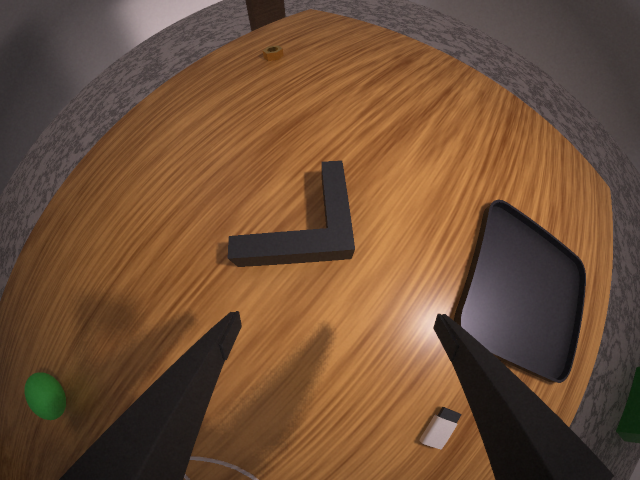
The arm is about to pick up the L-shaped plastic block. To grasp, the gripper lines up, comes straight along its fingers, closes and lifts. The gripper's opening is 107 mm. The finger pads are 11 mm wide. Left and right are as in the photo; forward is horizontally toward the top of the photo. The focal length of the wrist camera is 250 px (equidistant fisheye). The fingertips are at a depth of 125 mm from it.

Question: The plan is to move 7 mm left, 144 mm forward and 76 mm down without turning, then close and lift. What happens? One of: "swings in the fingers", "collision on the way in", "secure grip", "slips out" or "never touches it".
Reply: secure grip

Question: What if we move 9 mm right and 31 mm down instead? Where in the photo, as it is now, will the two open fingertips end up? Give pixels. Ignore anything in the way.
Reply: [269, 321] and [428, 321]

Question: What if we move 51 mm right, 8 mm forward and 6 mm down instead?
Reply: [335, 307] and [496, 300]

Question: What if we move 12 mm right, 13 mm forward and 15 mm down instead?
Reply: [268, 300] and [440, 300]

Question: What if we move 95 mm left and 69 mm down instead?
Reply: [169, 314] and [282, 327]
